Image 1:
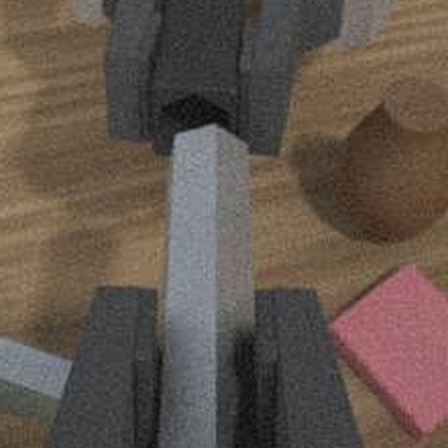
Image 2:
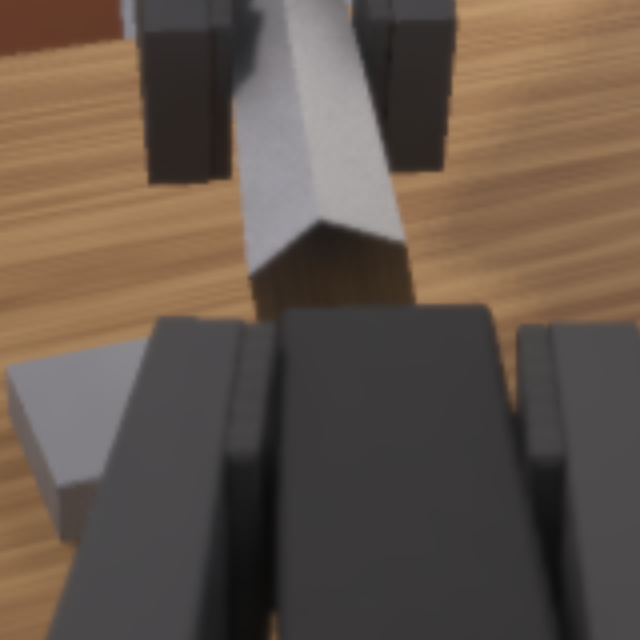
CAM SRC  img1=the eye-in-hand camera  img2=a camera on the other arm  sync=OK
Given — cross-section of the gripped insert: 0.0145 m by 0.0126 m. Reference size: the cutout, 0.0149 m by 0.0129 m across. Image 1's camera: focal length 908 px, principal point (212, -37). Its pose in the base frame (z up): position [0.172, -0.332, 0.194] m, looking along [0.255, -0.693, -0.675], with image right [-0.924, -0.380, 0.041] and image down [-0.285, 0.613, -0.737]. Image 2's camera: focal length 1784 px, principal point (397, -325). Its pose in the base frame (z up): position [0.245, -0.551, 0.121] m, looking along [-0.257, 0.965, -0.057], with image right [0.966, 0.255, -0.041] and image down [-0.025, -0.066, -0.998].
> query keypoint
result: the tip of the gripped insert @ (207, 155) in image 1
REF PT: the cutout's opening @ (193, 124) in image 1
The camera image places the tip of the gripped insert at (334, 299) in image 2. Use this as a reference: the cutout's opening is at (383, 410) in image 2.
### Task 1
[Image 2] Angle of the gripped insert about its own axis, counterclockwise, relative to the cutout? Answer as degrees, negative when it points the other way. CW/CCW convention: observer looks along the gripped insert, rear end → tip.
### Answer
-10

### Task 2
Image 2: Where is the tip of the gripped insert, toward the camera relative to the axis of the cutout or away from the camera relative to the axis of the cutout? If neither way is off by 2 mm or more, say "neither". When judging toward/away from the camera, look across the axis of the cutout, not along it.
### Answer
Toward

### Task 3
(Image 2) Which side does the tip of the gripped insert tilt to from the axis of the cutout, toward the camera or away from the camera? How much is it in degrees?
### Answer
0°

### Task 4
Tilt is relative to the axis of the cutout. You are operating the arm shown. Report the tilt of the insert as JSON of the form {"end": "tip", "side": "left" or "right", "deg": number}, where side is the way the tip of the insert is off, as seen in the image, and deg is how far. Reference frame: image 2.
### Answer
{"end": "tip", "side": "right", "deg": 3}
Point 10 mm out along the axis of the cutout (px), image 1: (189, 163)
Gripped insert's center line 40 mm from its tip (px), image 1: (205, 365)
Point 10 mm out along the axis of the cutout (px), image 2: (376, 331)
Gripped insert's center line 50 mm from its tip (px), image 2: (290, 33)
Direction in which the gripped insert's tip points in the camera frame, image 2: [0.13, 0.23, -0.97]
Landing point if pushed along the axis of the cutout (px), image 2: (339, 379)
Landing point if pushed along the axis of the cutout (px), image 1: (211, 114)

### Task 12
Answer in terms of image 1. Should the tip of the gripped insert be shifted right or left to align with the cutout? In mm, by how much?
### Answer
Left, 3 mm
